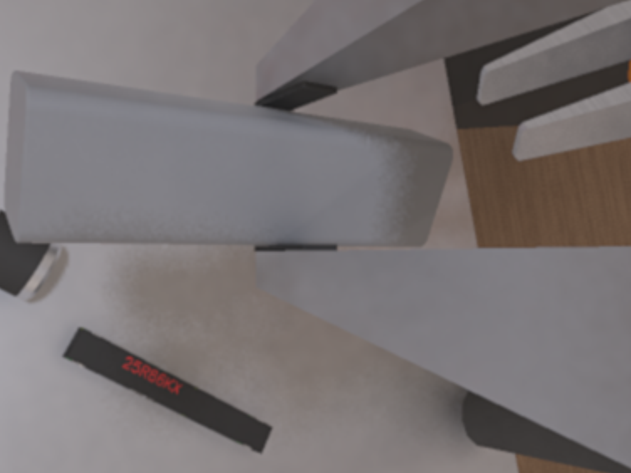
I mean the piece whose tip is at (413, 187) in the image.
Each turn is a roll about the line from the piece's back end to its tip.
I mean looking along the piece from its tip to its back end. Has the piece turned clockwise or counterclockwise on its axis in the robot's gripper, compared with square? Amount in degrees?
23.5 deg counterclockwise

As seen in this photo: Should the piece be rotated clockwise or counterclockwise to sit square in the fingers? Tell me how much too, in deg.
23.5 deg counterclockwise

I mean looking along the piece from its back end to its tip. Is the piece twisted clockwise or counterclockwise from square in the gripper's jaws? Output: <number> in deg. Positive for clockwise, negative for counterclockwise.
23.5

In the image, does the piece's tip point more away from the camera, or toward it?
away
